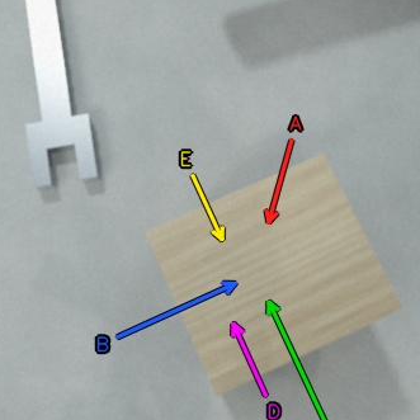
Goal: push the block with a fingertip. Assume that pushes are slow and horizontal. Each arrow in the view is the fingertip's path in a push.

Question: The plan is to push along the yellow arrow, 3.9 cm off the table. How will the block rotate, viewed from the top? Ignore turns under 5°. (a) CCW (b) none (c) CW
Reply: a
